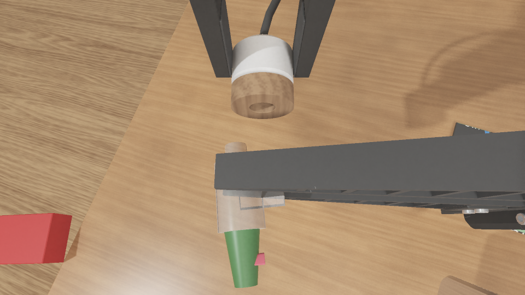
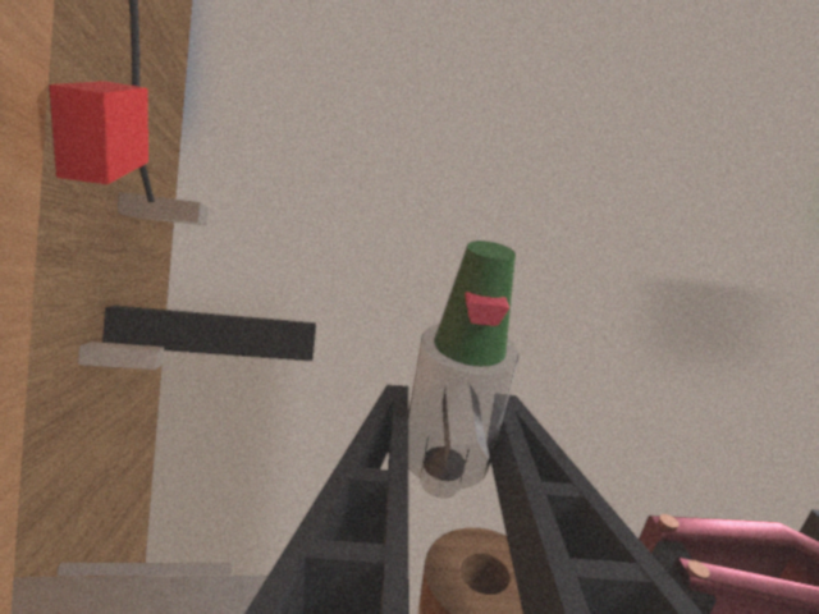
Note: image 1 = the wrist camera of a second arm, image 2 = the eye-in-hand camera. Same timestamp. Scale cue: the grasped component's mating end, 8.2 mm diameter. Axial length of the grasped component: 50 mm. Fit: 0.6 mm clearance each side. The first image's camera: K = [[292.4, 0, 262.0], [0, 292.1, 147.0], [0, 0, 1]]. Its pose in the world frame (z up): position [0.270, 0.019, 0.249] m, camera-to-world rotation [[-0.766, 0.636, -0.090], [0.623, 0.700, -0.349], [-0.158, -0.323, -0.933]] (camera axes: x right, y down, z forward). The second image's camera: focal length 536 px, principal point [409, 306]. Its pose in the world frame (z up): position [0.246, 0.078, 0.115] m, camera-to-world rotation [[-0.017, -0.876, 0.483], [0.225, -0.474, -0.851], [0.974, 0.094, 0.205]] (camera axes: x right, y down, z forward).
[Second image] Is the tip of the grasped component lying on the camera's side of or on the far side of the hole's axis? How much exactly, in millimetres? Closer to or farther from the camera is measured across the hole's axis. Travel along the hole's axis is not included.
8 mm to the far side
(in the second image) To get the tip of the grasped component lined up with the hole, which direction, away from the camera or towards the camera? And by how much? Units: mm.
8 mm towards
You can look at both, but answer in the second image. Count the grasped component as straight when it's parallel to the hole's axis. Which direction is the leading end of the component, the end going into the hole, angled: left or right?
left
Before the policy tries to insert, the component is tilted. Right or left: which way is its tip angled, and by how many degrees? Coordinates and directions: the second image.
Left, 4 degrees
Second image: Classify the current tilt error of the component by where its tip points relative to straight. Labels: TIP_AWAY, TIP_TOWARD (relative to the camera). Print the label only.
TIP_AWAY
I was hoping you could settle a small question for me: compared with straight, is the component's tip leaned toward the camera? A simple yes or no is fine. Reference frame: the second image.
No
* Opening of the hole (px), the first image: [262, 107]
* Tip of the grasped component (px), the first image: [235, 145]
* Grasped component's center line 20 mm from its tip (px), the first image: [239, 197]
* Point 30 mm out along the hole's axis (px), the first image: [262, 190]
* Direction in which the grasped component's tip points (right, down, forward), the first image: [-0.10, -0.95, 0.30]
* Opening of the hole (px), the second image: [484, 572]
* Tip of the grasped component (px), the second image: [439, 482]
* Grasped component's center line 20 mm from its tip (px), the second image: [457, 401]
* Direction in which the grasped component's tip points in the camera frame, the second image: [-0.14, 0.88, 0.45]
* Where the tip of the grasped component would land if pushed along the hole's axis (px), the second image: [433, 528]
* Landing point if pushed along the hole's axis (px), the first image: [236, 117]
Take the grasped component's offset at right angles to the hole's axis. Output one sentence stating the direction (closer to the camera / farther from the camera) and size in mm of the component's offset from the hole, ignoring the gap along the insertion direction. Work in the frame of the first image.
The component is 10 mm farther from the camera.
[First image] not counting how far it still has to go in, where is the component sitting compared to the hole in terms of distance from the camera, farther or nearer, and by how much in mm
farther, 10 mm
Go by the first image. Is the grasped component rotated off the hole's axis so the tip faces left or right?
Left
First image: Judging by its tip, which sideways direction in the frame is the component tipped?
Left
